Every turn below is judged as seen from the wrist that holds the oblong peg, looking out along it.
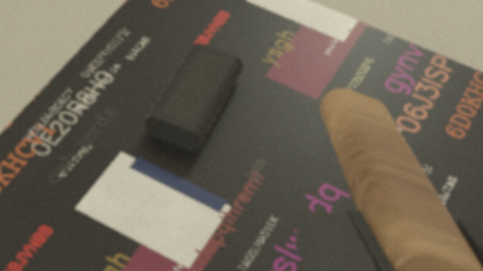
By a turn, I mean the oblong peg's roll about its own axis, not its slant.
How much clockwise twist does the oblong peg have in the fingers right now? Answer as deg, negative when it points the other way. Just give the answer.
15

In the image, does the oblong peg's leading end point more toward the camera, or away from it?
Away
